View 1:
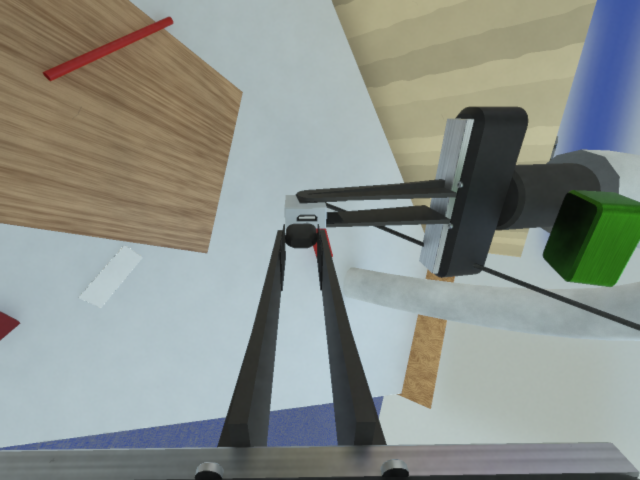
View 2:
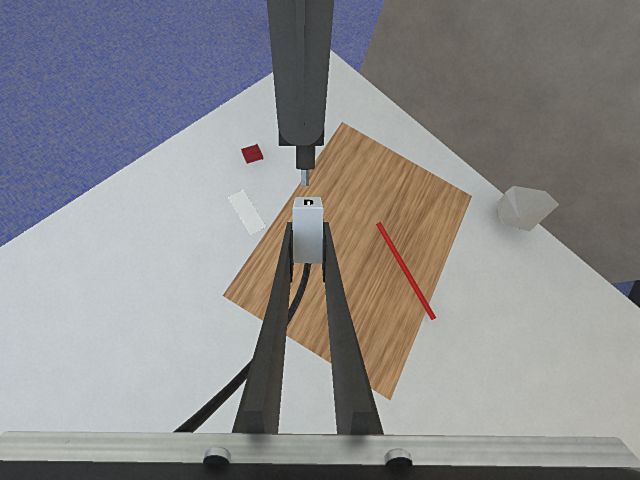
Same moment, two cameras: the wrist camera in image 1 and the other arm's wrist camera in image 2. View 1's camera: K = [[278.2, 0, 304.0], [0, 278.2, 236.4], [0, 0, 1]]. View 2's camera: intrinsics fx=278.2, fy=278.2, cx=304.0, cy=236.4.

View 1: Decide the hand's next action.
Move the held HDMI connector 4.6 mm to the right and 1.8 mm toward the viewer. Then slide it straight in.
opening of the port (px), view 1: [307, 218]
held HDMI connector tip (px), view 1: [301, 225]
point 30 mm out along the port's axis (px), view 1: [309, 235]
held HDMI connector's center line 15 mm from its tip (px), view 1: [301, 234]
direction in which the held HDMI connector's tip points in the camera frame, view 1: [-0.01, -0.40, 0.92]
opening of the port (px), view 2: [308, 202]
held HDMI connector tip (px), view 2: [304, 184]
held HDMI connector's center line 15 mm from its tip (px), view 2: [305, 157]
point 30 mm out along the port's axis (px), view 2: [308, 146]
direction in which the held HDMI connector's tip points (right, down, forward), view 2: [-0.02, 0.95, 0.31]
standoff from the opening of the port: 9.1 mm
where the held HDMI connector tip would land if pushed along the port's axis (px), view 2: [304, 200]
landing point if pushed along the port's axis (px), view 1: [300, 220]
